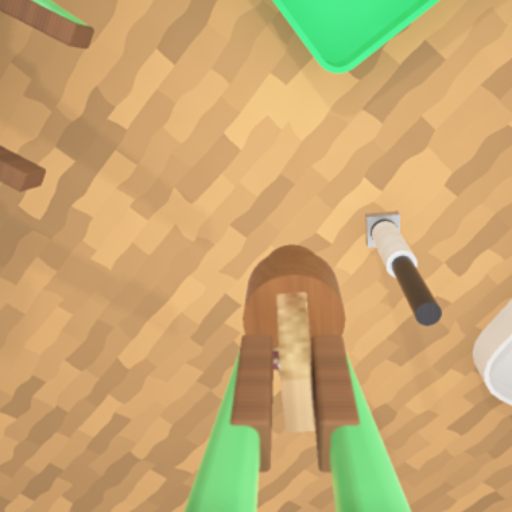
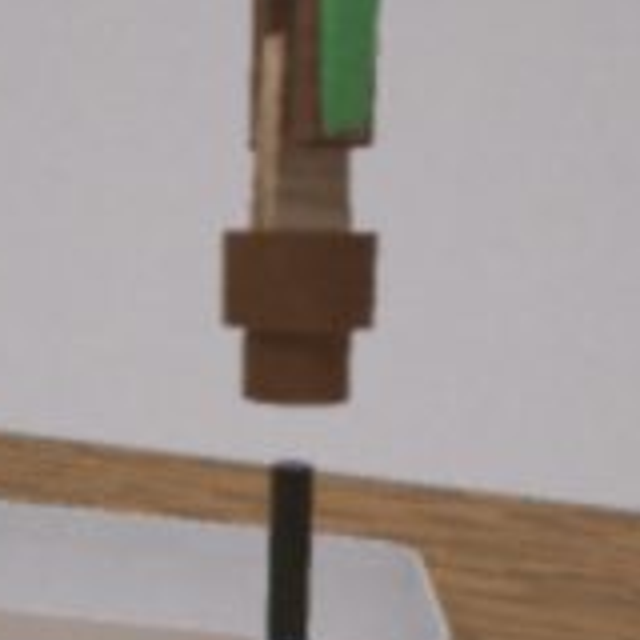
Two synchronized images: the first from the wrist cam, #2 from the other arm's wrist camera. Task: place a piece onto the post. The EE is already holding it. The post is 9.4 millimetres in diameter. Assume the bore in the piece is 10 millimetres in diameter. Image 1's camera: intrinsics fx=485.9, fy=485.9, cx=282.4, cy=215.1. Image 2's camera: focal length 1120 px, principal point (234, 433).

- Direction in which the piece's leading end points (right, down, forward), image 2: [-0.02, 0.99, 0.17]
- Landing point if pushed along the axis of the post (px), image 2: (290, 529)
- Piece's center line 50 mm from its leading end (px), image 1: (296, 385)
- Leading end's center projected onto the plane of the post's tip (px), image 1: (290, 243)
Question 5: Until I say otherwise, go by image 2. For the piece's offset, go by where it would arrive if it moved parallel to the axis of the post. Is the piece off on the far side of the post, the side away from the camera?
No
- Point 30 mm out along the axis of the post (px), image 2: (297, 324)
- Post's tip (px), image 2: (292, 464)
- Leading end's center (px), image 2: (295, 398)
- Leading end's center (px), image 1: (292, 271)
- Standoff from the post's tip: 22 mm
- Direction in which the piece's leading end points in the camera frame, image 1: [0.00, -0.33, 0.94]
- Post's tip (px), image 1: (428, 314)
